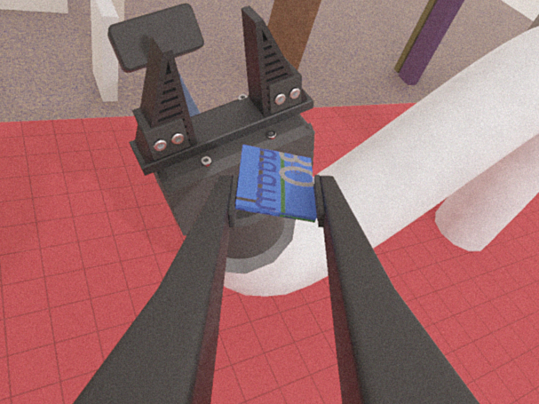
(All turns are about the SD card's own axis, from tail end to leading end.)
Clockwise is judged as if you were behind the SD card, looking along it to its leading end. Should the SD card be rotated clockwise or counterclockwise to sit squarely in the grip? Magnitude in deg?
13° counterclockwise

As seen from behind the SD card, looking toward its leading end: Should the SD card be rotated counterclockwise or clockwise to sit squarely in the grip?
Counterclockwise

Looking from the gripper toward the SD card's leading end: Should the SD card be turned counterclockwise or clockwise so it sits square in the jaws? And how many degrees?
13° counterclockwise
